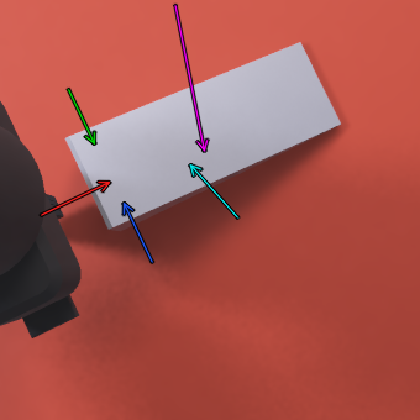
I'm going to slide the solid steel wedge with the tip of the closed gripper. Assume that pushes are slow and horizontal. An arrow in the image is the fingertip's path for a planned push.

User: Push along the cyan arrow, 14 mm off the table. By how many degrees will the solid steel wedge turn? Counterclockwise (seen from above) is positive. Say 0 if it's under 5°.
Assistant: 0
